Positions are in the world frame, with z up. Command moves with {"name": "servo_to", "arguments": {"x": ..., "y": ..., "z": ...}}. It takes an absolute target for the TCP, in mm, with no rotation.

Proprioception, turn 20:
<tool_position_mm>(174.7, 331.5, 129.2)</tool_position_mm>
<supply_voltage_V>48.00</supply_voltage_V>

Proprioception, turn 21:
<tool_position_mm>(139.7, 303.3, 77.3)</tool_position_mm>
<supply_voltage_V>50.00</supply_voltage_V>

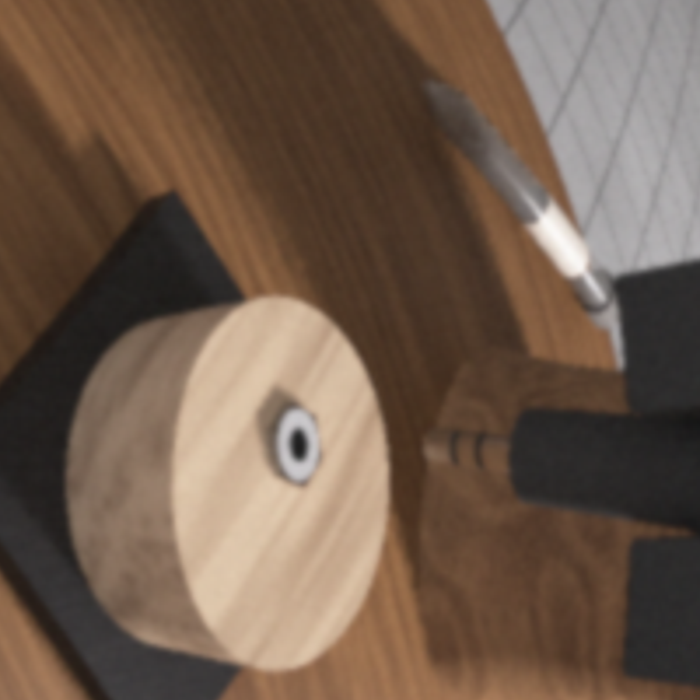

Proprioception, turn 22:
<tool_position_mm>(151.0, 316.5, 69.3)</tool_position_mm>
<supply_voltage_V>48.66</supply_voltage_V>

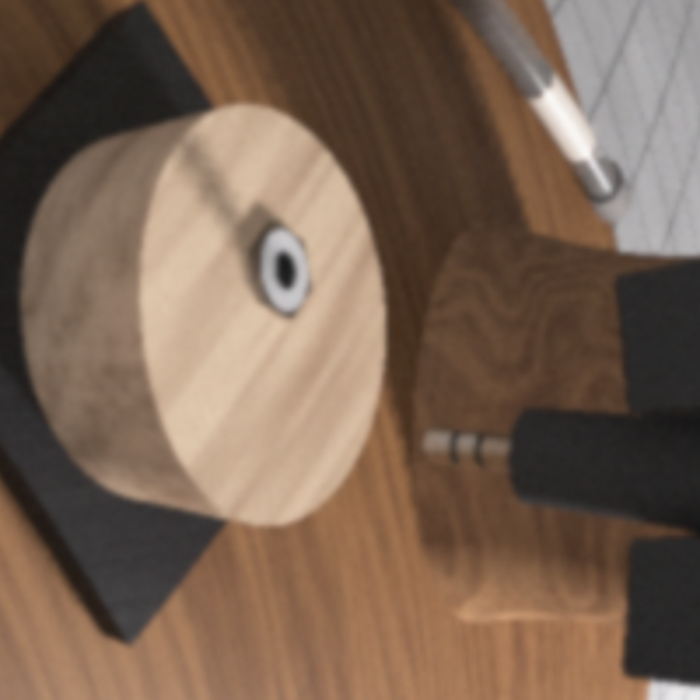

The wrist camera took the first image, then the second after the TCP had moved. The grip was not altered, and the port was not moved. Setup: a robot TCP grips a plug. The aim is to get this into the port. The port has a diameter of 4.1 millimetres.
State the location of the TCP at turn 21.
(139.7, 303.3, 77.3)
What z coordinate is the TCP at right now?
69.3 mm
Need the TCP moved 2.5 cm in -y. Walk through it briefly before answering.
Now at (151.0, 316.5, 69.3)
Move by (0.0, -25.0, 0.0)
x: 151.0 + 0.0 = 151.0
y: 316.5 - 25.0 = 291.5
z: 69.3 + 0.0 = 69.3
Answer: {"name": "servo_to", "arguments": {"x": 151.0, "y": 291.5, "z": 69.3}}
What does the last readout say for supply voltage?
48.66 V
